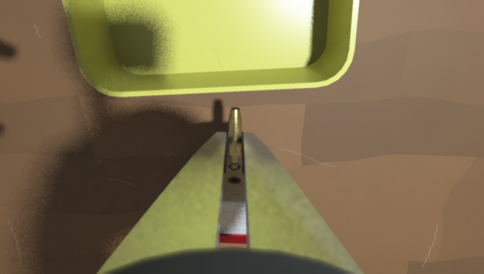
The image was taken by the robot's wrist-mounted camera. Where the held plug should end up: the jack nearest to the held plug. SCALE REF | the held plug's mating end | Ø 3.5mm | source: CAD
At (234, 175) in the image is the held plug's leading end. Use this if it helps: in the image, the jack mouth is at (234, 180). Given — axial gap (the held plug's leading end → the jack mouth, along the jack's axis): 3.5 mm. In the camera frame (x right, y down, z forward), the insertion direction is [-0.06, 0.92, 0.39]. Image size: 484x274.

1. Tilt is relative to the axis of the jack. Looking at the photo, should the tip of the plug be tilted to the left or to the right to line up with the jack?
To the left.
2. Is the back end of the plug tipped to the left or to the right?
left
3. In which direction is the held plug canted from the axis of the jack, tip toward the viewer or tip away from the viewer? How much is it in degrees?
0°
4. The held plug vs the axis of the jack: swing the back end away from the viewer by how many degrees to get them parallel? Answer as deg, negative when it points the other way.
0
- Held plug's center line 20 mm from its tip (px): (234, 142)
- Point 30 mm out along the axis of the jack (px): (237, 131)
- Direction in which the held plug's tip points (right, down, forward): [-0.03, 0.92, 0.38]
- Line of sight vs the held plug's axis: 60°
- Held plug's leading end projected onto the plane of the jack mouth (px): (233, 180)
